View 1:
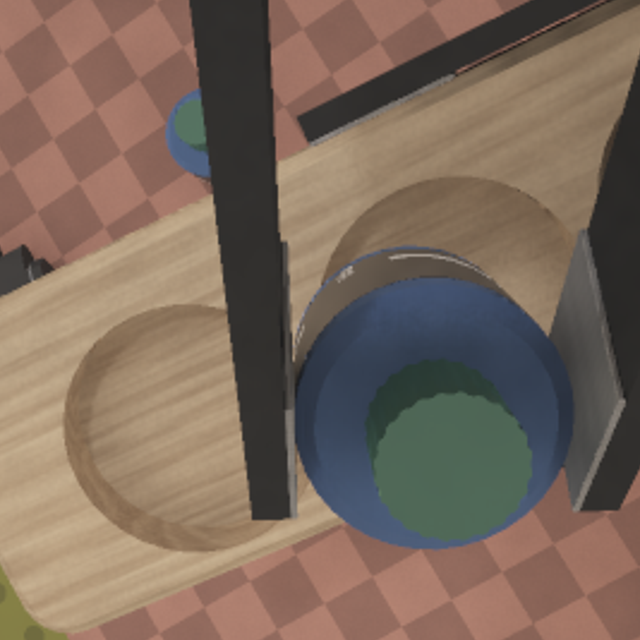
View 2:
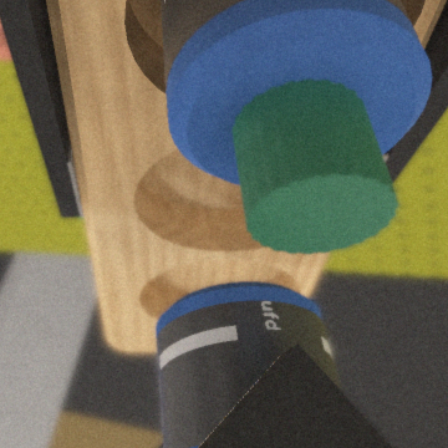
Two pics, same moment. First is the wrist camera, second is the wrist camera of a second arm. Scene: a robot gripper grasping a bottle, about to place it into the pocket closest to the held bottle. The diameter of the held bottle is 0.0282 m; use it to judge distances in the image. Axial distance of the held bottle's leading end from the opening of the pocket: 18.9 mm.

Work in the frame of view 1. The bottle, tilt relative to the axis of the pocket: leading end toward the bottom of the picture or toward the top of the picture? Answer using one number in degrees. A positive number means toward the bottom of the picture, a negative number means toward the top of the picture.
-1
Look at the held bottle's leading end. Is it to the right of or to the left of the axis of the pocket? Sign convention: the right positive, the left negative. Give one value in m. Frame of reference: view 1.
-0.0077
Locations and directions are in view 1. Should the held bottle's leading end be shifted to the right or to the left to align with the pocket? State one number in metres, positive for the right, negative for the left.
0.0077
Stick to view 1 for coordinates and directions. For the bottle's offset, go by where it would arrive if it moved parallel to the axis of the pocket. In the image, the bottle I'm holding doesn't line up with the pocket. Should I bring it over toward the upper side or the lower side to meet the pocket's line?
upper
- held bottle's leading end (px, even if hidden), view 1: x=405, y=355
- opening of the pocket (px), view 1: x=453, y=313
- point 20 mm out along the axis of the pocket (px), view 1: x=470, y=343
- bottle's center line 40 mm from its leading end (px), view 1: x=450, y=463
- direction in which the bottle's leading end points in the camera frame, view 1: [0.05, -0.25, 0.97]
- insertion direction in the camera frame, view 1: [0.09, -0.23, 0.97]
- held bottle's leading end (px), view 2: x=234, y=314
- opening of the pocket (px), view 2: x=236, y=200
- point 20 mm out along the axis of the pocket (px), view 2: x=251, y=301
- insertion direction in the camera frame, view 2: [0.02, -0.77, 0.63]
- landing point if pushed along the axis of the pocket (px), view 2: x=223, y=223
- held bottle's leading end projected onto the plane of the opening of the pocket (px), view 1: x=397, y=325
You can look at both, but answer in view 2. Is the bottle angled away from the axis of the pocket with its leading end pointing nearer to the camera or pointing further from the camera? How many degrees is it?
further, 1°
